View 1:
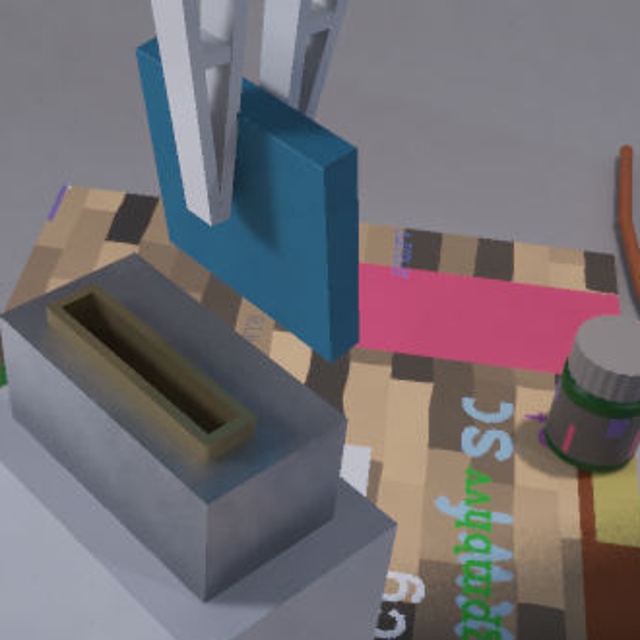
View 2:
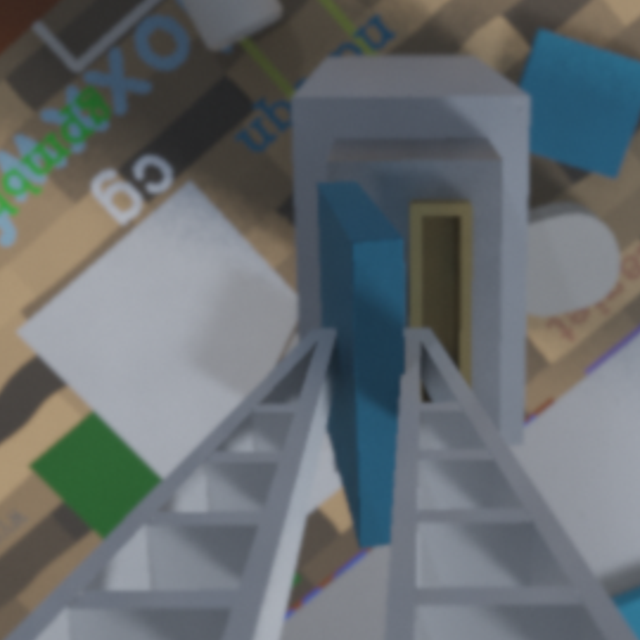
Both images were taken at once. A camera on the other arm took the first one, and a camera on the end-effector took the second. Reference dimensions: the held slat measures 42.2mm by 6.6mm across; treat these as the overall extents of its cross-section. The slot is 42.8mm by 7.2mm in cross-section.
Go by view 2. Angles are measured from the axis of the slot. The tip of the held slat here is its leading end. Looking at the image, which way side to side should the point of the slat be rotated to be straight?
Right
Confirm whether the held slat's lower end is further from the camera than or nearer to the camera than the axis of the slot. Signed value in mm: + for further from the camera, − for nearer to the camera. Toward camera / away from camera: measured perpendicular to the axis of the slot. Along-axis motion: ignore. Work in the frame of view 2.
-9.5
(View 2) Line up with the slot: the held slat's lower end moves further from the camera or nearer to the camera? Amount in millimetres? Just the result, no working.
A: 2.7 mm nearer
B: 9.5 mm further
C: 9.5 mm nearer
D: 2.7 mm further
B
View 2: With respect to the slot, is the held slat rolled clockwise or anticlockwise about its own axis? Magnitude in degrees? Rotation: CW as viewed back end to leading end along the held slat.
0°
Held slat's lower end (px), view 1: (260, 290)
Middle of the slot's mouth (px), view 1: (147, 359)
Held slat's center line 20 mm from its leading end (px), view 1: (251, 202)
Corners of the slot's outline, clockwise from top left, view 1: (61, 307), (92, 292), (240, 416), (208, 434)
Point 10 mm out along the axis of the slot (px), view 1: (146, 315)
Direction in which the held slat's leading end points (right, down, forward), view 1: [0.08, 0.60, 0.80]
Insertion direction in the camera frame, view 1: [-0.05, 0.69, 0.72]
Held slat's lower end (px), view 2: (339, 302)
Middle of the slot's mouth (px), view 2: (441, 327)
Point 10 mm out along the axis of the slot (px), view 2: (444, 346)
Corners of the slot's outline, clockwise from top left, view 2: (421, 215), (460, 215), (460, 434), (422, 434)
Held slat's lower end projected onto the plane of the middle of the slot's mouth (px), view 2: (343, 280)
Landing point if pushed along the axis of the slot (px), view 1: (256, 345)
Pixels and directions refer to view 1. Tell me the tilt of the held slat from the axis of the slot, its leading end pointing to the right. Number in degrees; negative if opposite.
+7
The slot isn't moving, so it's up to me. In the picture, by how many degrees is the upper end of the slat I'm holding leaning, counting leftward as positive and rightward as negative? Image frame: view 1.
7°
